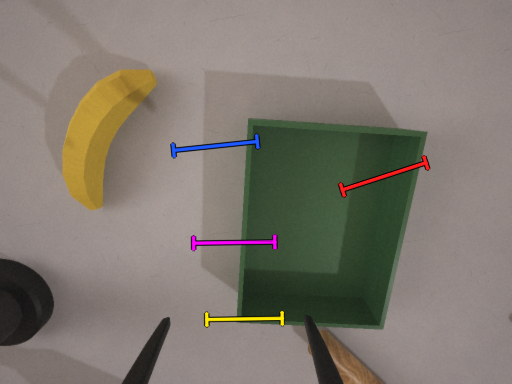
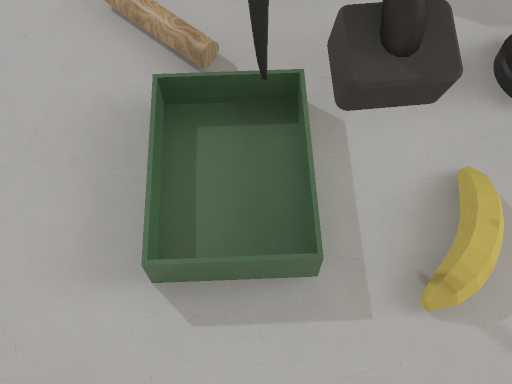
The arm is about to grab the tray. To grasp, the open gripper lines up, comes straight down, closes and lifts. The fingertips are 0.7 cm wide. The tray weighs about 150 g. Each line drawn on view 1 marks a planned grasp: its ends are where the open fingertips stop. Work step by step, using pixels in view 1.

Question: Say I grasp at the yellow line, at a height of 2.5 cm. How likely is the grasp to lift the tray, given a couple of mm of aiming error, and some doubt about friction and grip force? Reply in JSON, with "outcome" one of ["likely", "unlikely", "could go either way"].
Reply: Open fingertips: (206, 319) and (282, 318)
Way in: clear.
Between the pads: nothing. They close 0.5 cm to the side of it.
Answer: {"outcome": "unlikely"}
